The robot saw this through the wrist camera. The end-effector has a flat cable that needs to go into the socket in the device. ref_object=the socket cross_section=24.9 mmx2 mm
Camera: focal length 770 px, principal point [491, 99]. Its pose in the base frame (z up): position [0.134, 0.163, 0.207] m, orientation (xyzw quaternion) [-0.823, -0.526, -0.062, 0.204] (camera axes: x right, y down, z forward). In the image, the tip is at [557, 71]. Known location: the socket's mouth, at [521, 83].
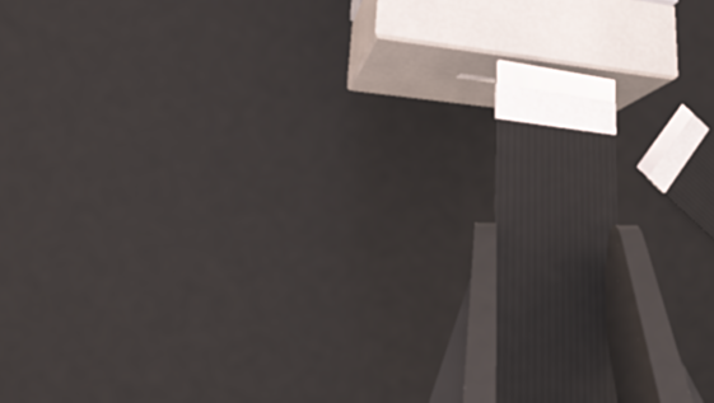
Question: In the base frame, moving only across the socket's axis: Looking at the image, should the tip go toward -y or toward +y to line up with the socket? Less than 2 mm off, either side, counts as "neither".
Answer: neither
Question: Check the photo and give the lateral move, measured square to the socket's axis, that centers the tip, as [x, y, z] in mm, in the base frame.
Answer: [-0.6, -1.0, -14.8]
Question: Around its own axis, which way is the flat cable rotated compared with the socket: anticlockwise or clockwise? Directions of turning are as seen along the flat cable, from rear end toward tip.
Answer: Clockwise
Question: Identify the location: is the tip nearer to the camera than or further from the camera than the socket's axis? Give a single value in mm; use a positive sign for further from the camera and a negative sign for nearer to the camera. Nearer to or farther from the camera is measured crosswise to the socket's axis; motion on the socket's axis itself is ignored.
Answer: -13.4
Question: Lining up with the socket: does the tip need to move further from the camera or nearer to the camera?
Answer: Further
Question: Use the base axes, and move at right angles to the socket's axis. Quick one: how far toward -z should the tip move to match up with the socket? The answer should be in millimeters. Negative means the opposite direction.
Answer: 14.8
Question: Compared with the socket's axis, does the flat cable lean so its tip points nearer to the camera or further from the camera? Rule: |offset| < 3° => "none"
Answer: none
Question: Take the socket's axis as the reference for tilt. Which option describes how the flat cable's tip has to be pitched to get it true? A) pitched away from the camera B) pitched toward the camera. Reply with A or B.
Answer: A
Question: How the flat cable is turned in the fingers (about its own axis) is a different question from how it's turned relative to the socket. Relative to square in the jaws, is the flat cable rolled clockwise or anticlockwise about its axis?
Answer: Clockwise
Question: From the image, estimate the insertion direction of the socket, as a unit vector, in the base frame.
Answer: [-0.87, 0.49, 0.00]
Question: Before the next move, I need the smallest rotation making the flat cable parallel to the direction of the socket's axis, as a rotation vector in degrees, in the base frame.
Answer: [-1, -1, -1]
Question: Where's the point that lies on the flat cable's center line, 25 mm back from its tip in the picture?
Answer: [558, 214]
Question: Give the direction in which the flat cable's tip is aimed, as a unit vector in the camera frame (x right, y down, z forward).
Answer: [0.02, -0.96, 0.27]
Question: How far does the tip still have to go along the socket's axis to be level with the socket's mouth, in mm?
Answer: 2.0 mm
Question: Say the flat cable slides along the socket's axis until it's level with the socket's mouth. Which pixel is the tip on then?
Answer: [557, 60]
